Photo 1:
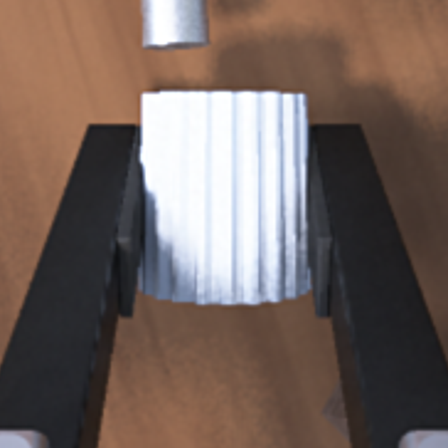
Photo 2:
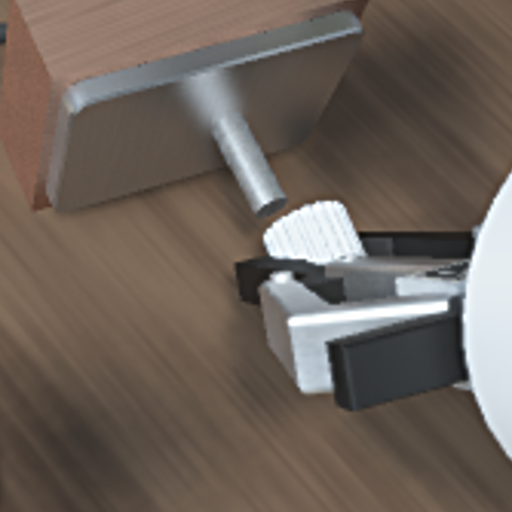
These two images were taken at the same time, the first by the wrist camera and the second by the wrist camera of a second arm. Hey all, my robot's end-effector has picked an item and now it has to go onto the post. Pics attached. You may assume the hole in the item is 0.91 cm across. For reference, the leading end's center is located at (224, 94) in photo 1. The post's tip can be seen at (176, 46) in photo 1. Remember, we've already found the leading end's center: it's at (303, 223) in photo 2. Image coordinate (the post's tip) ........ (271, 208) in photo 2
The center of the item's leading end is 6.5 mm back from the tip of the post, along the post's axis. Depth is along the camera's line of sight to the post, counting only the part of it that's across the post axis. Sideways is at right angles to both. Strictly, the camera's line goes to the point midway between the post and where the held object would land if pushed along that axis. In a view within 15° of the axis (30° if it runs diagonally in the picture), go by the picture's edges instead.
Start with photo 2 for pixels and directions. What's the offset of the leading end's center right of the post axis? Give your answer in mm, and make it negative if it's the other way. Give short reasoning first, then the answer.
Leading end at (303, 223), post at (271, 208)
Gap along the axis ≈ 6.5 mm
Pushed straight on, it lands at (292, 202)
Its miss has a component of 21.0 px right
Scale that way ≈ 4.08 px/mm
Offset = 21.0 / 4.08 = 5.1 mm
Answer: 5.1
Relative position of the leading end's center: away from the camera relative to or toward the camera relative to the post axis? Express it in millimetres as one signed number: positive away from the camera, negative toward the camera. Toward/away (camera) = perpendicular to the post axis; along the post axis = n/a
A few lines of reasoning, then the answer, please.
Photo 2: leading end at (303, 223), post at (271, 208)
Photo 1: leading end at (224, 94), post at (176, 46)
Let g be the gap along the axis, d the offset away from photo 2's camera, and s the offset to the right in photo 2
s ≈ 5.1 mm
In photo 2 it looks 7.2 mm out along the axis: 0.93 g + 0.38 d = 7.2
In photo 1 it looks 6.0 mm across the axis (right is positive): 0.53 d + 0.85 s = 6.0
Solving: g = 6.5 mm, d = 3.1 mm
Answer: 3.1
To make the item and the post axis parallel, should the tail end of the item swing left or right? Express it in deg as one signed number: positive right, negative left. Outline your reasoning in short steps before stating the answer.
Leading end at (303, 223)
10 mm back along its center line: (317, 256)
If it were straight, that would be at (320, 255)
The difference has a component of 2.8 px left
At about 4.17 px/mm, that's 2.8 / 4.17 = 0.7 mm
Its tail end leans asin(0.7 / 10) = 4° that way, so its leading end points right
Answer: 4
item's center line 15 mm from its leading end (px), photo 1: (224, 217)
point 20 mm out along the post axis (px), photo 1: (182, 207)
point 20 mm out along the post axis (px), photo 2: (305, 273)
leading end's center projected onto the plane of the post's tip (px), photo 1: (222, 43)
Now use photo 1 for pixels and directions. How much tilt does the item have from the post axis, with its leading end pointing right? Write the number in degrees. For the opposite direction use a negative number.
3
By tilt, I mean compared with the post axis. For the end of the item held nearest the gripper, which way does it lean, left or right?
left
